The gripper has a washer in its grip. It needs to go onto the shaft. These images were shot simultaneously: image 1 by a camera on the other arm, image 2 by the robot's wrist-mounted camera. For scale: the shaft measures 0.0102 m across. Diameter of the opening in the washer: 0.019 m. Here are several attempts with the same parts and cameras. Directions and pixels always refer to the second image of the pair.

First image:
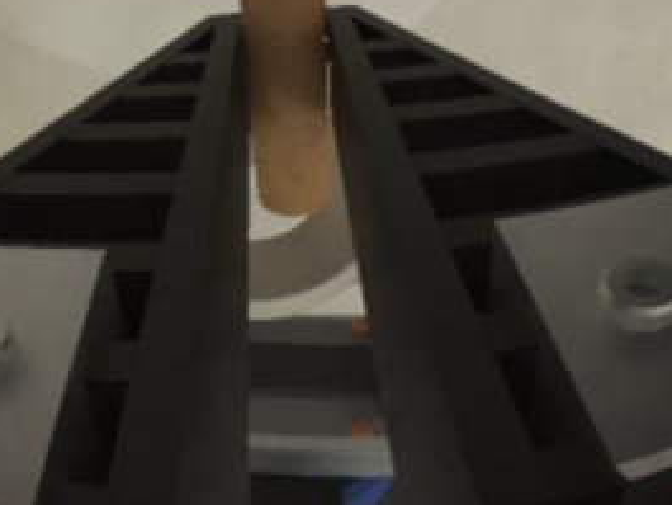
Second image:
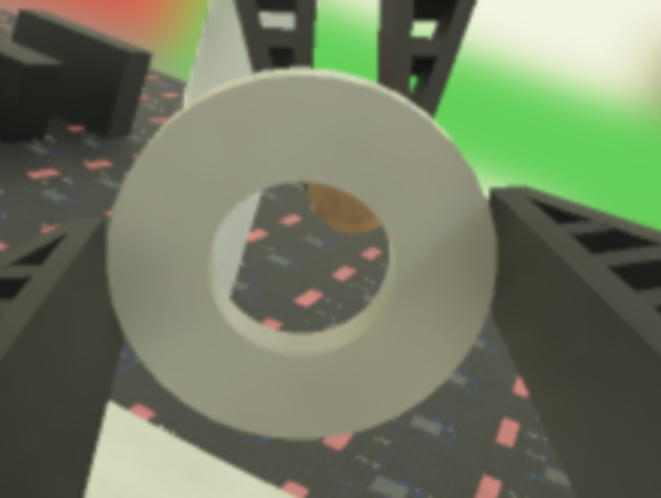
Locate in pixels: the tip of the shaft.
(355, 189)
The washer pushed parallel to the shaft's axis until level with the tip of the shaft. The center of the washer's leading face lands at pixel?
(301, 248)
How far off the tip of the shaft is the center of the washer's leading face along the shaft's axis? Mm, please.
4 mm

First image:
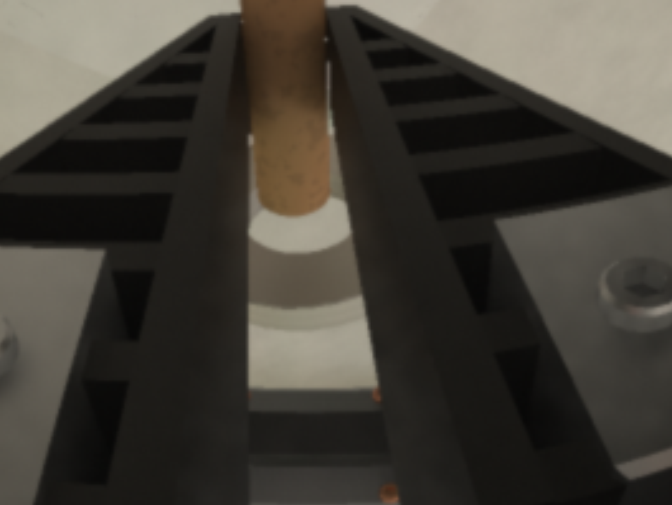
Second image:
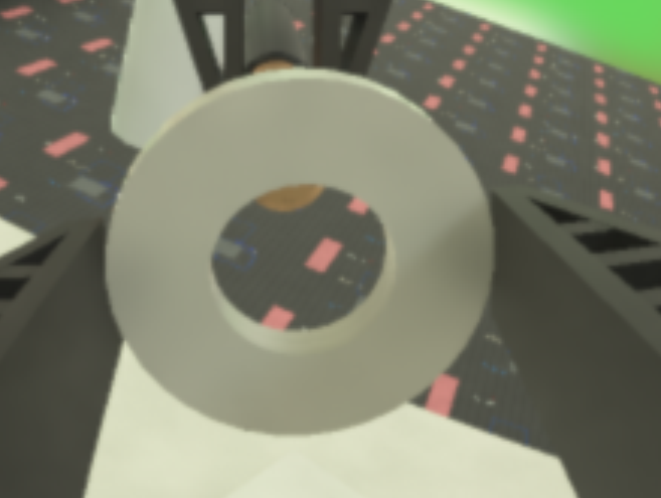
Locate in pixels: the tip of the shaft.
(284, 172)
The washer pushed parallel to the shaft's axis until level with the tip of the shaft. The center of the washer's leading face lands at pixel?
(295, 226)
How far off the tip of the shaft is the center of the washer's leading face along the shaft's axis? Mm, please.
8 mm

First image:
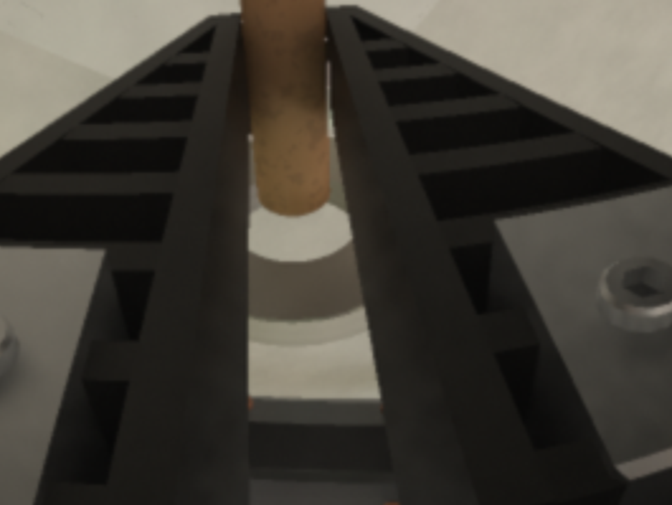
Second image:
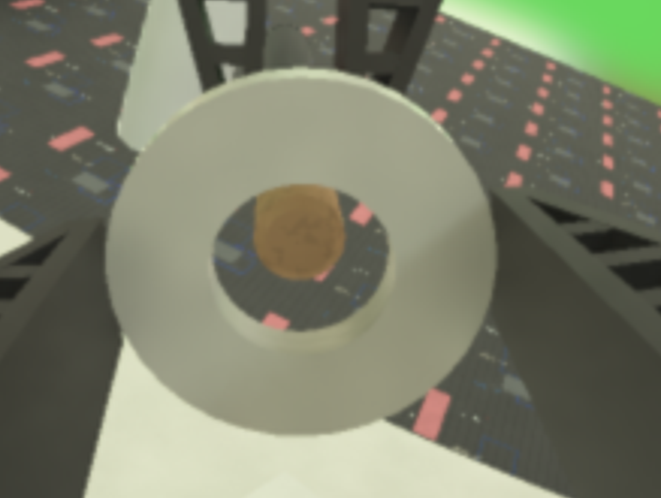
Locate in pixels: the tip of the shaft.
(299, 242)
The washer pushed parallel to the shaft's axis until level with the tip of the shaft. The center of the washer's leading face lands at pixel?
(299, 242)
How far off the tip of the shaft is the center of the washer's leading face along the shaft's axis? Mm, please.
3 mm

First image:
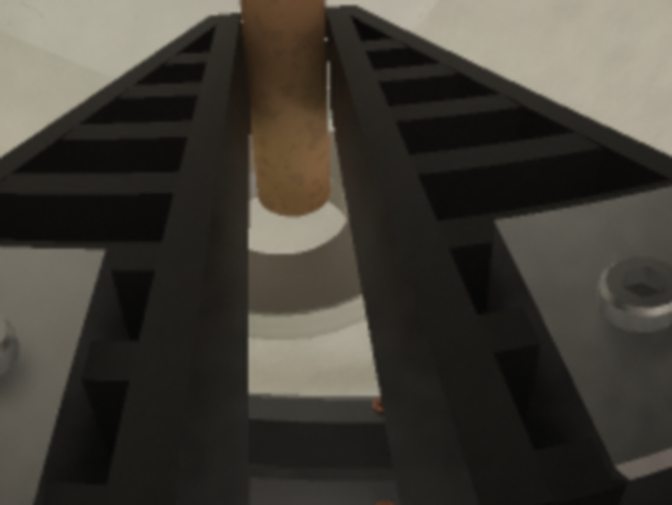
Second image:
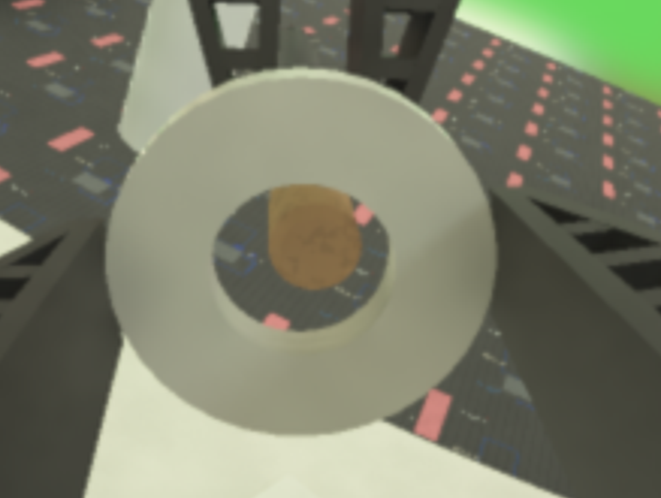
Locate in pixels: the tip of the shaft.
(315, 251)
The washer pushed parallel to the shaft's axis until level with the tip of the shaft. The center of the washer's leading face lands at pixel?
(300, 248)
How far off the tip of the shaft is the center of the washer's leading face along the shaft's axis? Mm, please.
1 mm
